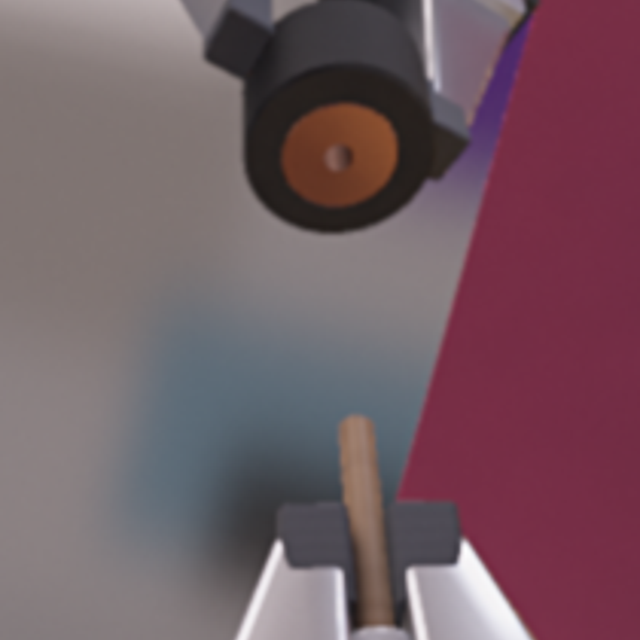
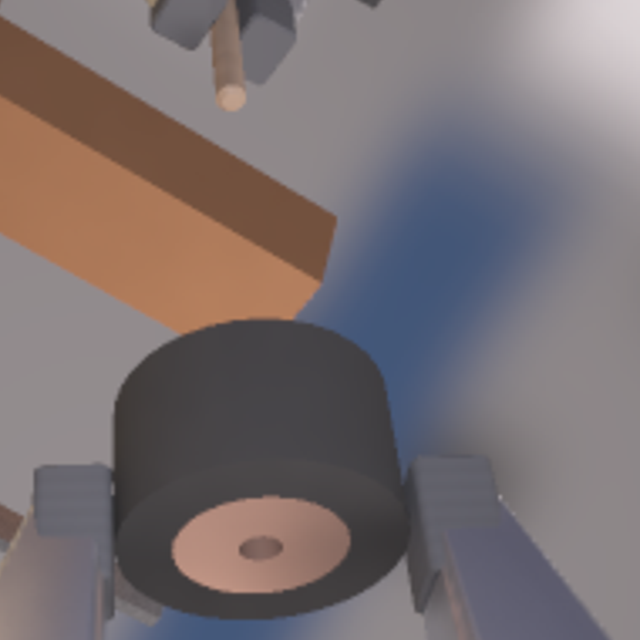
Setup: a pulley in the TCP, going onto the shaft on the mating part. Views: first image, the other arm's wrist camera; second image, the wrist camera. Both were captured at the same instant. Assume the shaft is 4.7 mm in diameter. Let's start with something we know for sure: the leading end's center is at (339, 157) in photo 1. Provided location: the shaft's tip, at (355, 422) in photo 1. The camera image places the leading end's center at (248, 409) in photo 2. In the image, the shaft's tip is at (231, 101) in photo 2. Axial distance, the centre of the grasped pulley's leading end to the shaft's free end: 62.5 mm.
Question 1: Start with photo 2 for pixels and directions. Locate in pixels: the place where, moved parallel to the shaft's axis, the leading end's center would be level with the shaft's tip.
(220, 101)
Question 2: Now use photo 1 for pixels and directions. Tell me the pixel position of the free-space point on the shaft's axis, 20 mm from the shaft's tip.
(346, 323)
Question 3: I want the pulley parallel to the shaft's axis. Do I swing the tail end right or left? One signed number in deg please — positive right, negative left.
0
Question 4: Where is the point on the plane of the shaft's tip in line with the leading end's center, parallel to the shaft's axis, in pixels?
(366, 425)
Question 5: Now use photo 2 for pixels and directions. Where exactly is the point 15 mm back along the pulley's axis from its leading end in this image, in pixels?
(257, 507)
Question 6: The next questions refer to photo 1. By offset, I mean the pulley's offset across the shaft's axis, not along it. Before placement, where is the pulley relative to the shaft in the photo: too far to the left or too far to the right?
It's too far to the right.
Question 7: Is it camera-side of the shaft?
No.
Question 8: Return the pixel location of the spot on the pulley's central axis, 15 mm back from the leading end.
(334, 108)
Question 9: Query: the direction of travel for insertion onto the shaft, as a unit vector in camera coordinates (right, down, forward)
[0.01, 0.82, -0.57]
